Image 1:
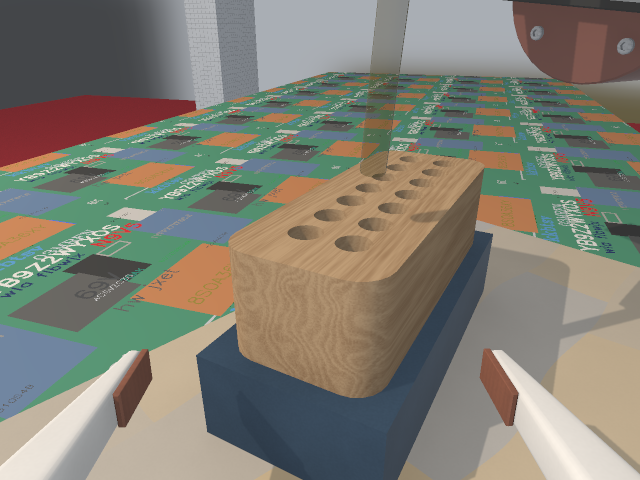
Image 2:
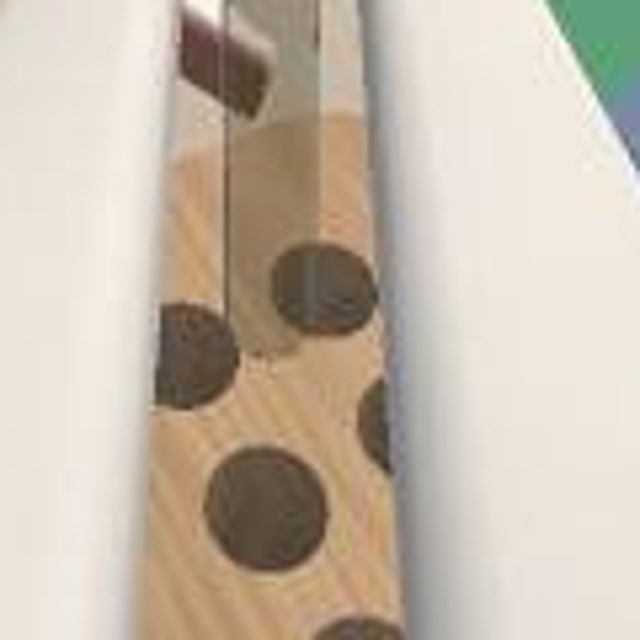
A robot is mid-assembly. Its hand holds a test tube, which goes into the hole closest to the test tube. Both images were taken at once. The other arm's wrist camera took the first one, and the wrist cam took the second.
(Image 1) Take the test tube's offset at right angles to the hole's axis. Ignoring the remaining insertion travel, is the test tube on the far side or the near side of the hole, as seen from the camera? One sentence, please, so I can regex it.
It is on the near side.
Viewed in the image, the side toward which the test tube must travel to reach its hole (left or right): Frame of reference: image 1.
Right
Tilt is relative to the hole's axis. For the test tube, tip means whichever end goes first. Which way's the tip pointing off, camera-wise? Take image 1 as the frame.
Away from the camera.
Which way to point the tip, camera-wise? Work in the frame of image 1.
Toward the camera.
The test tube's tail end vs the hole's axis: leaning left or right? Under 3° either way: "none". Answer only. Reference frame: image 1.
Right
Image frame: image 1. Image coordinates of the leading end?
[372, 173]
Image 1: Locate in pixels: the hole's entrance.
[375, 224]
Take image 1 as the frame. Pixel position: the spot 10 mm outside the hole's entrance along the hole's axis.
[377, 195]
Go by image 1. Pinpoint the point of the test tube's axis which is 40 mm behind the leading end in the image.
[389, 30]
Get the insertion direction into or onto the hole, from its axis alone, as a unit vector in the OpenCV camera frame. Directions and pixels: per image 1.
[0.00, 0.90, 0.43]
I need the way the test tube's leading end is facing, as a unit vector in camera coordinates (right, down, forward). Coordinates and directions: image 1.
[-0.06, 0.86, 0.50]
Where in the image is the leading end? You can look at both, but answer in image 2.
[270, 322]
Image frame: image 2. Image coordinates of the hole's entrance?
[266, 507]
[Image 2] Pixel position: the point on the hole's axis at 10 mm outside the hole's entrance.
[278, 428]
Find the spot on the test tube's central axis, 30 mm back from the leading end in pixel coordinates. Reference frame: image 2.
[270, 60]
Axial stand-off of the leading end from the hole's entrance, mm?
18.4 mm
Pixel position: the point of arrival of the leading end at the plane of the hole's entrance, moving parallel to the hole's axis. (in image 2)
[250, 467]
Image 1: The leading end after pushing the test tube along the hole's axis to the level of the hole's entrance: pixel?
[369, 228]
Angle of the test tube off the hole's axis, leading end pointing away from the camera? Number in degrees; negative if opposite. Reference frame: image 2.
1.3
